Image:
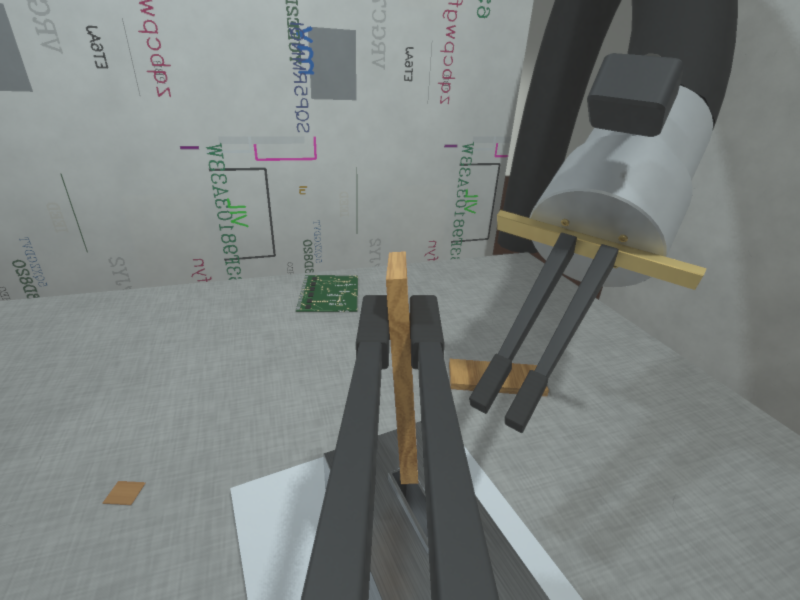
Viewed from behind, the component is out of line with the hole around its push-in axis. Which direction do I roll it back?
Counterclockwise
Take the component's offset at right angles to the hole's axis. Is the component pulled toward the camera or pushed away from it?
pushed
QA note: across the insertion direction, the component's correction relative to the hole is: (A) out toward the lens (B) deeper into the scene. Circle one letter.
A
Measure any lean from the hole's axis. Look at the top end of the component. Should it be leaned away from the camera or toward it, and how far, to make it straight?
Toward the camera, 8 degrees
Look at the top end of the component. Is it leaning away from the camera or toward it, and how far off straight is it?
Away from the camera, 8 degrees
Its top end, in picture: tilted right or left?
left
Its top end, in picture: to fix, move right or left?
right
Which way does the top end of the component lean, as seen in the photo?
Left
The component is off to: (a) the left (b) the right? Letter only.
a
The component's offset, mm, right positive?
-5.8 mm
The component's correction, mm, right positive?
5.8 mm
